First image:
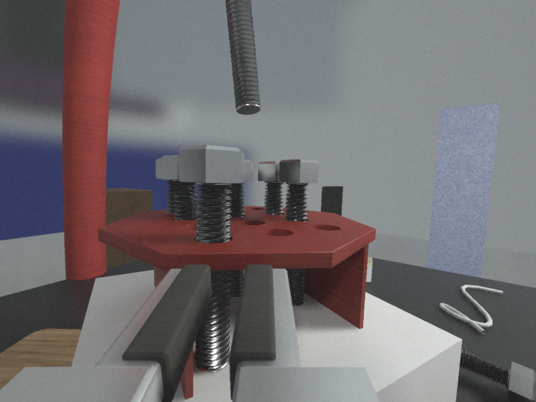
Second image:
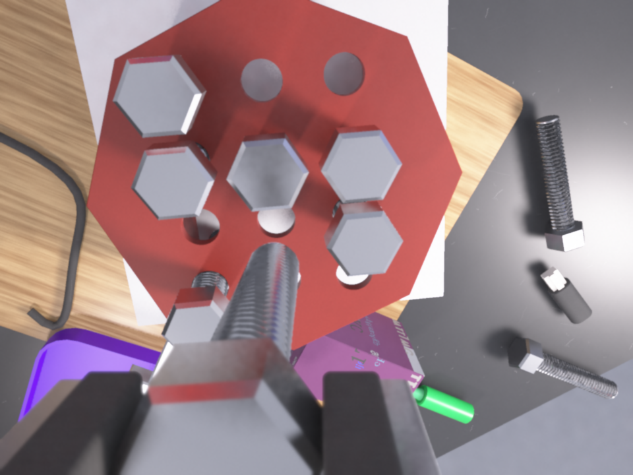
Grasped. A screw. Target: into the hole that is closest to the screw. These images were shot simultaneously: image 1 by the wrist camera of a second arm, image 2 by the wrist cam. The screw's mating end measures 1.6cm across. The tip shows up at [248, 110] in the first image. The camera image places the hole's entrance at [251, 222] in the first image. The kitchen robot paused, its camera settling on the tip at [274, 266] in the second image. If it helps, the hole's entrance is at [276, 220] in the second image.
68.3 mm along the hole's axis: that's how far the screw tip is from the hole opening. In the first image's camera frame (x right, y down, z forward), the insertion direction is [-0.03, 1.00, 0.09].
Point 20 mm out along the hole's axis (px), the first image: [252, 189]
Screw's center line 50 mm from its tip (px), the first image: [241, 29]
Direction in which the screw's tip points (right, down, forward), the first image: [0.09, 1.00, 0.00]
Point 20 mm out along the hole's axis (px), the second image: [276, 236]
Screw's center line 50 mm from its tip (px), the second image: [255, 330]
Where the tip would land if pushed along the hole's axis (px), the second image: [275, 202]
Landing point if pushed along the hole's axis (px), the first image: [246, 220]
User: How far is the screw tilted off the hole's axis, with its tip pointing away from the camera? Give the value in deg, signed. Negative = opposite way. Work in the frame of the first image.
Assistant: -6
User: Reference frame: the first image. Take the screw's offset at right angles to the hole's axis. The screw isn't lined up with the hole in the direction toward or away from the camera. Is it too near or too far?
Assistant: Too far
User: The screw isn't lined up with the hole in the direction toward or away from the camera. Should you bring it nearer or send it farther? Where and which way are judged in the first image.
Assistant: Nearer
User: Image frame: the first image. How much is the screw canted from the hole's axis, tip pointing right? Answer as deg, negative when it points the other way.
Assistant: 7
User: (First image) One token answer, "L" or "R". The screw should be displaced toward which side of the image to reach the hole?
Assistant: R
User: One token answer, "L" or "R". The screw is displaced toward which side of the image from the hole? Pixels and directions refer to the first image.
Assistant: L
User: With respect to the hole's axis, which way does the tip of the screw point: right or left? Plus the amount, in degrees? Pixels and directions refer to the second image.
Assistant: Right, 4 deg
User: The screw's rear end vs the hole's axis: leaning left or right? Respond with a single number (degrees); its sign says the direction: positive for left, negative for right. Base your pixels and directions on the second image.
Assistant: 4
